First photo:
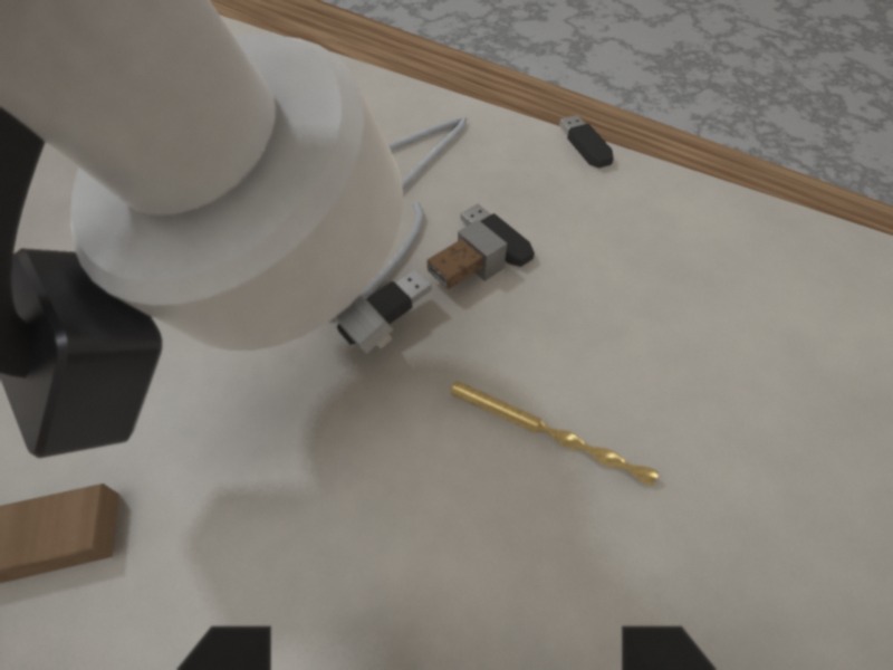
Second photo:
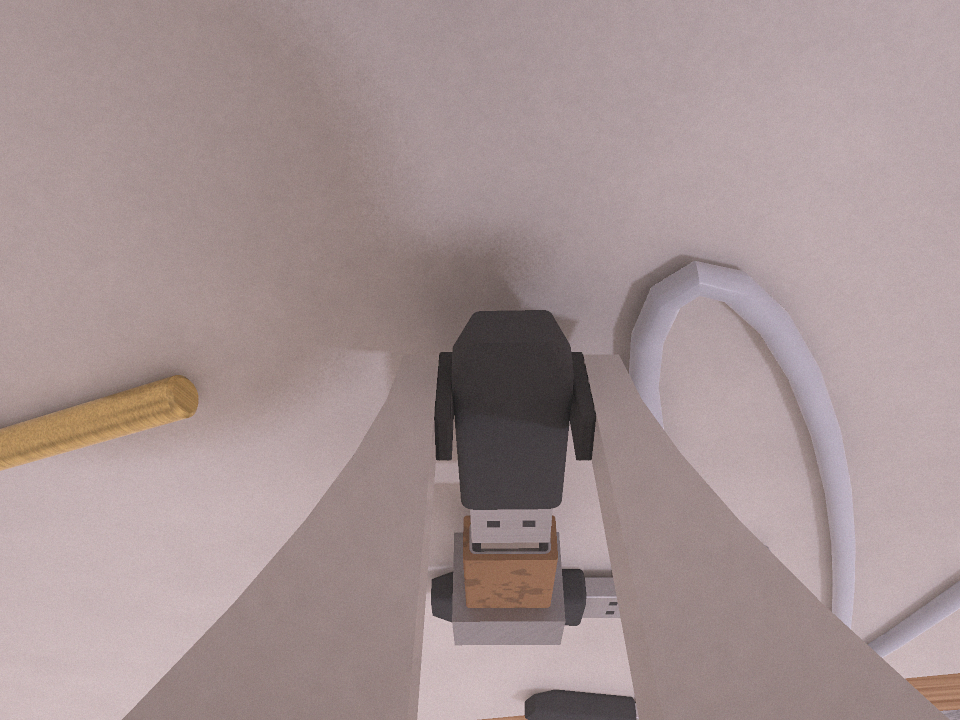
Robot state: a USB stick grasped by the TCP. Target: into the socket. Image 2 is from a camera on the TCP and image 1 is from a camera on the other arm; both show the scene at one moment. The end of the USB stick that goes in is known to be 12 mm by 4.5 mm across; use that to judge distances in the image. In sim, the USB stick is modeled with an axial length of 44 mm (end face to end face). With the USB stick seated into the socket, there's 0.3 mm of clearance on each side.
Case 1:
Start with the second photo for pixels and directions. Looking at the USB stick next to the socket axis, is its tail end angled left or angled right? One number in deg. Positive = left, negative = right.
+1
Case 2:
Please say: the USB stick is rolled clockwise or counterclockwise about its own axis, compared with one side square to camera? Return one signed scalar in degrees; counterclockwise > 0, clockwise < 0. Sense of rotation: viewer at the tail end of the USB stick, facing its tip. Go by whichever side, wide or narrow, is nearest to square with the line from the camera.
+2
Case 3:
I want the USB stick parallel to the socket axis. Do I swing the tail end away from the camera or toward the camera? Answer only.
toward
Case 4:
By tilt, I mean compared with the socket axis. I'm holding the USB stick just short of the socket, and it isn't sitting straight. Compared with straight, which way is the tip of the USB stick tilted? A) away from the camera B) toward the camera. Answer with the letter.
B
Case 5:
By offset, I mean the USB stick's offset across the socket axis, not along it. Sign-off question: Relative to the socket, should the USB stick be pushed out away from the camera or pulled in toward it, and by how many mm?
Out away from the camera, 3 mm
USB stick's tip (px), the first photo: (423, 279)
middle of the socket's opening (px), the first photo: (437, 274)
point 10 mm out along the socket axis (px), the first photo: (420, 285)
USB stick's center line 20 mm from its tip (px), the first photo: (388, 303)
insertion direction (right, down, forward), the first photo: [0.77, -0.52, 0.36]
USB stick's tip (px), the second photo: (510, 530)
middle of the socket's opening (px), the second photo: (509, 537)
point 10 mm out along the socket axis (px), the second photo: (511, 508)
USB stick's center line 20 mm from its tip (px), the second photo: (511, 454)
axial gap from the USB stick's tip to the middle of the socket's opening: 8 mm
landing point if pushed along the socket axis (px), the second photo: (509, 553)
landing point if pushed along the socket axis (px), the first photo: (437, 270)
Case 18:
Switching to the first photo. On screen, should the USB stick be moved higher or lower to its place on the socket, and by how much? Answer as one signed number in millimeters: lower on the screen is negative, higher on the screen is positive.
-1 mm
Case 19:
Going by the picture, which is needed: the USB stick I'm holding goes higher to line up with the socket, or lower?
lower
